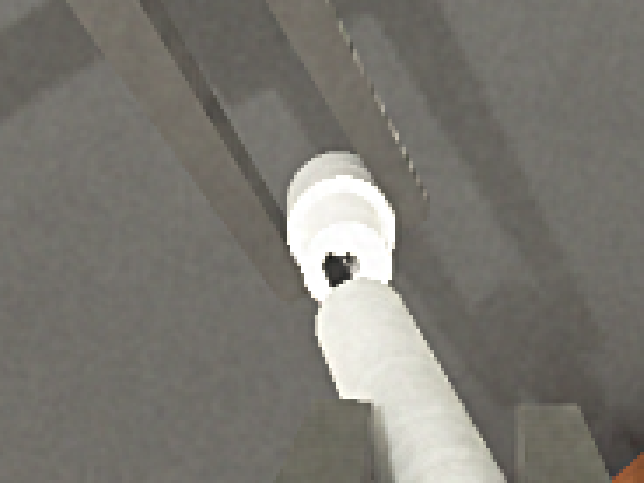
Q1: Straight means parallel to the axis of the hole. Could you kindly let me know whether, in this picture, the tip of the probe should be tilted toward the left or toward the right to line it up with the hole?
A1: The tip should be tilted toward the right.
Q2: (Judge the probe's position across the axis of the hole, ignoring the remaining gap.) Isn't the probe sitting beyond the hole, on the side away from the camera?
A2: No
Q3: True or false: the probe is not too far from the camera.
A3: True
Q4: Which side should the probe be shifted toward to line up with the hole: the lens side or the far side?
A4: the far side
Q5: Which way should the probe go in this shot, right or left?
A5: It should go right.
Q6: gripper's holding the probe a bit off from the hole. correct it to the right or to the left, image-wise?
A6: to the right
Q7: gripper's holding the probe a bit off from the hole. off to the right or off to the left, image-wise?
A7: to the left
